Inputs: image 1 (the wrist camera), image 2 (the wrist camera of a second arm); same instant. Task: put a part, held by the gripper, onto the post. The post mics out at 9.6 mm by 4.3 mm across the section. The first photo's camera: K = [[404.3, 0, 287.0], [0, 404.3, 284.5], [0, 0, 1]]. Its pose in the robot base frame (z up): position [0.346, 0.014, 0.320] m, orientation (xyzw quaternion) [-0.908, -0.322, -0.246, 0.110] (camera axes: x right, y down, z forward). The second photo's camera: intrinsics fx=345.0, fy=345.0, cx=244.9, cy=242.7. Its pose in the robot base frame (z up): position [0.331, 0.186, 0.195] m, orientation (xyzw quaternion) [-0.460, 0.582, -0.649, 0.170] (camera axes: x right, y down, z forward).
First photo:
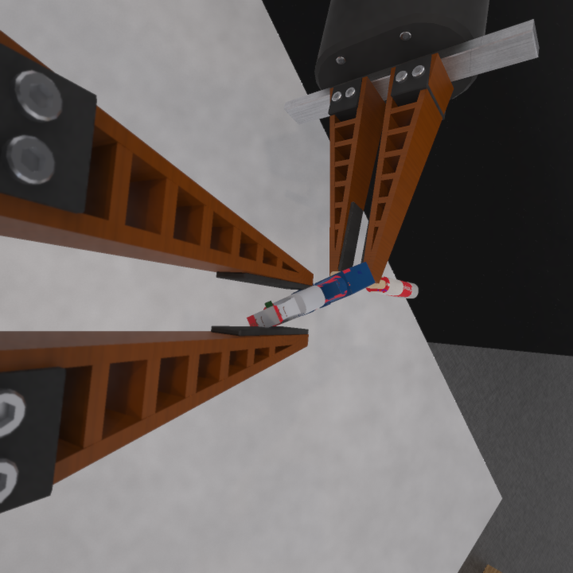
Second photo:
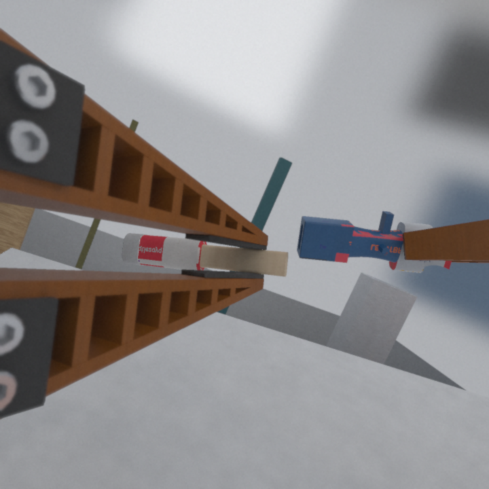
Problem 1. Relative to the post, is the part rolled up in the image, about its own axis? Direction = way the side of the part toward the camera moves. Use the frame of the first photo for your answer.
Yes

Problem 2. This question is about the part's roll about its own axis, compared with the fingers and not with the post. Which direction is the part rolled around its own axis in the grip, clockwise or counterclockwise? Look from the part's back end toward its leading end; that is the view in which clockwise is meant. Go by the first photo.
Counterclockwise

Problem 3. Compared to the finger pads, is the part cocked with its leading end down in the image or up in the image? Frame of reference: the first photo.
Up

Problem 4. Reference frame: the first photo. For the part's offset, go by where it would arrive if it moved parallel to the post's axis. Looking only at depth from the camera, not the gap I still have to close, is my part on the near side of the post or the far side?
It's on the near side.
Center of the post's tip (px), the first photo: [339, 276]
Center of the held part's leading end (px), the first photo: [356, 278]
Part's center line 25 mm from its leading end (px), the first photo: [322, 293]
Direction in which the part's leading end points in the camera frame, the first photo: [0.62, -0.23, 0.75]
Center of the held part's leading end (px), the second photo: [300, 236]
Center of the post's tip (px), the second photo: [286, 264]
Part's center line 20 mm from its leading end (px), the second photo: [352, 241]
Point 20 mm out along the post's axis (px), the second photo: [340, 269]
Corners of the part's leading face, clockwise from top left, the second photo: [301, 215], [304, 221], [299, 258], [296, 250]
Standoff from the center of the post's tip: 0.0042 m
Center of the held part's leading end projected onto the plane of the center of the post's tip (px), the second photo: [289, 235]
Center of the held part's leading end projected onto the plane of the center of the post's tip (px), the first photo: [361, 279]

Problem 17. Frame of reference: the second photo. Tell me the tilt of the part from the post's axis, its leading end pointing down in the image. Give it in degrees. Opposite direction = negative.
-1
